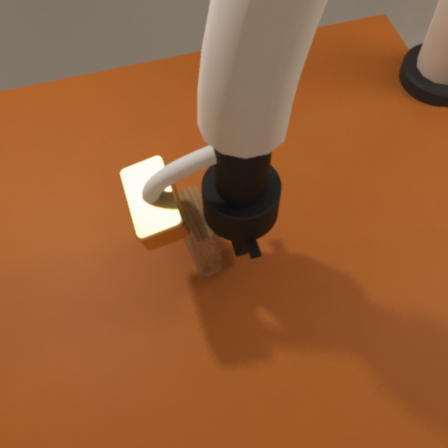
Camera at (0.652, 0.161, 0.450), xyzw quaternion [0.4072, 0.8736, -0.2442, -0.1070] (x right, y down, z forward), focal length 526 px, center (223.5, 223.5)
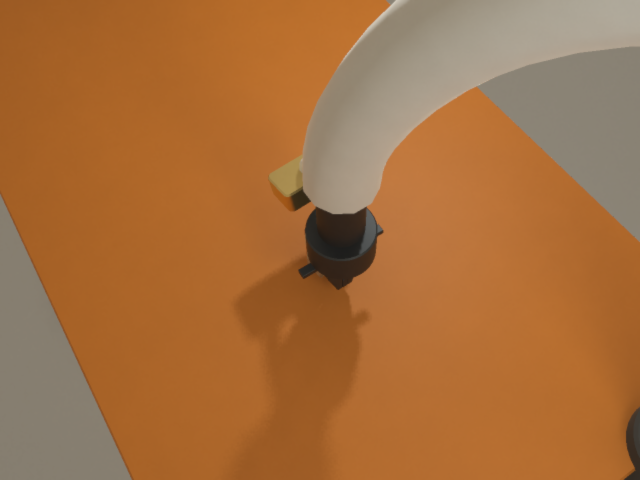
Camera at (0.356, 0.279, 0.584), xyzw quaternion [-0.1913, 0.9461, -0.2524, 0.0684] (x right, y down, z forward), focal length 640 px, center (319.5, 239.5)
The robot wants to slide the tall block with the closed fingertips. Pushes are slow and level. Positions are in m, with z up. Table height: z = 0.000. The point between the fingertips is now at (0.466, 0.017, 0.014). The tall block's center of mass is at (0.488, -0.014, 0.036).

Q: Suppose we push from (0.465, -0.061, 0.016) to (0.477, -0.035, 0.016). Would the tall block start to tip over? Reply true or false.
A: false
